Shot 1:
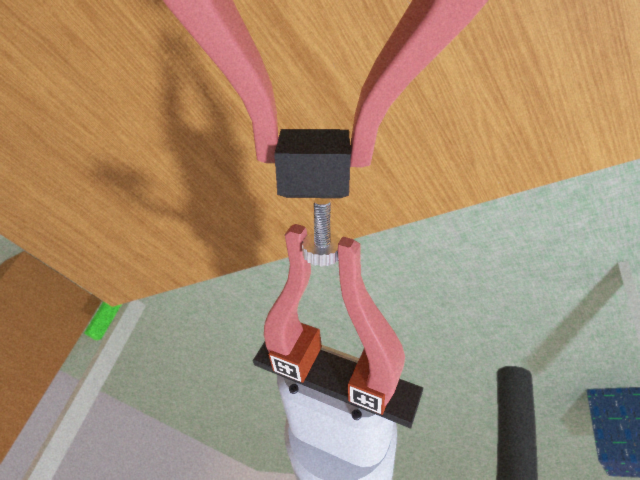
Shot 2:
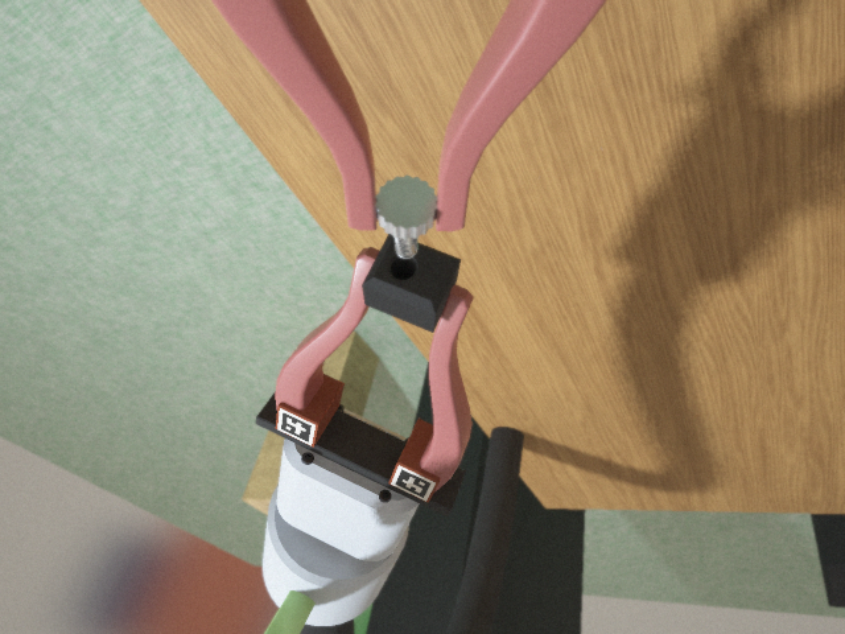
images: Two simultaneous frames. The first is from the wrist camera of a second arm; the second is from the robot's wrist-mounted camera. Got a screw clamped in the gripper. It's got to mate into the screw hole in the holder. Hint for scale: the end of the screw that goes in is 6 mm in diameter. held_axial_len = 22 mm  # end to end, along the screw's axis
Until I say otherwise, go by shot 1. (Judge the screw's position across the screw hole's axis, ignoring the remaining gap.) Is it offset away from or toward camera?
Away

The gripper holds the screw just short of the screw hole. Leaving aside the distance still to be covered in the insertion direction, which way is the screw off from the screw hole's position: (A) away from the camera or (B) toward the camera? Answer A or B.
A
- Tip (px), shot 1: (322, 200)
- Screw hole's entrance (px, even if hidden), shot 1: (321, 188)
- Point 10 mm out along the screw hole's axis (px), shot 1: (321, 215)
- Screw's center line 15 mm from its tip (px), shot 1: (322, 237)
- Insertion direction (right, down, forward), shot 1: [0.00, -0.81, -0.59]
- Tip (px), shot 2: (406, 249)
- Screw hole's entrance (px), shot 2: (402, 267)
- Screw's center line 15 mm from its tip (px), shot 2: (406, 219)
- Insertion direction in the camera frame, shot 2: [-0.03, 0.38, 0.93]
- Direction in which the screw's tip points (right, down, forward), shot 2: [-0.03, 0.38, 0.93]
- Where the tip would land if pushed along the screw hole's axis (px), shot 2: (406, 259)
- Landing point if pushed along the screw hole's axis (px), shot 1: (322, 185)
